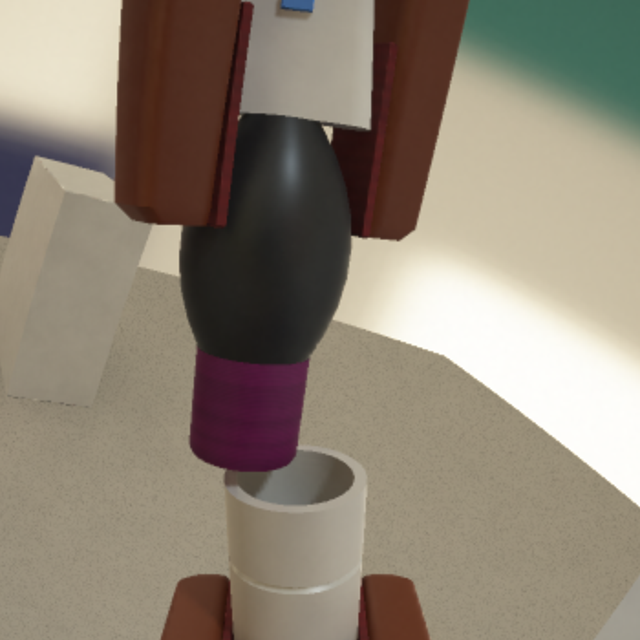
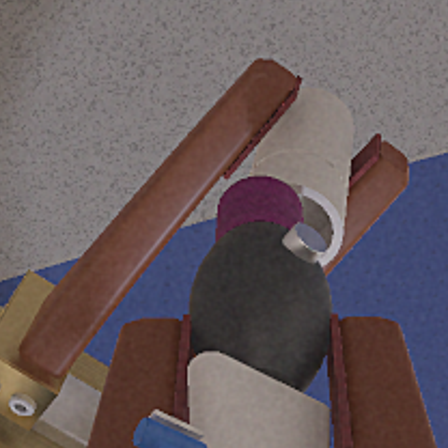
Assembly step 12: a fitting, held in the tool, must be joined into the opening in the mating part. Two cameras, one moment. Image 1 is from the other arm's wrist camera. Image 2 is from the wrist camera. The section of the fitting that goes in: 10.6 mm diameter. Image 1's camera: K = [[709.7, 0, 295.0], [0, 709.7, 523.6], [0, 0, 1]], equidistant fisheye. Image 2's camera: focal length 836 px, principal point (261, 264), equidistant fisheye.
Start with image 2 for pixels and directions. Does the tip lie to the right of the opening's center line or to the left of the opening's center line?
Left
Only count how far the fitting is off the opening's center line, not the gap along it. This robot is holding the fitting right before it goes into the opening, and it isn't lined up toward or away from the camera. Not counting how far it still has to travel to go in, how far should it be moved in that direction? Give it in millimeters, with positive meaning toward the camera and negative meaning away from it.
-3.4 mm
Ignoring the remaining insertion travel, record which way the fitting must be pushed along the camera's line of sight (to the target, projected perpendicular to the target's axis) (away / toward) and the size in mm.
Away, 3.4 mm
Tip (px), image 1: (242, 450)
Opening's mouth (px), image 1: (295, 475)
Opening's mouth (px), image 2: (288, 230)
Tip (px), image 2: (259, 210)
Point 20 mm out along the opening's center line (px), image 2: (268, 330)
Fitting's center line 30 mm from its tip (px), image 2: (260, 380)
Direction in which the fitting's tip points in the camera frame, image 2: [-0.01, -0.60, 0.80]
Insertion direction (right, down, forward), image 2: [0.14, -0.58, 0.80]
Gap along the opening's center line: 2.1 mm
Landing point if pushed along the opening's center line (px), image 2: (262, 201)
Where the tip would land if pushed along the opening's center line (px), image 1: (243, 469)
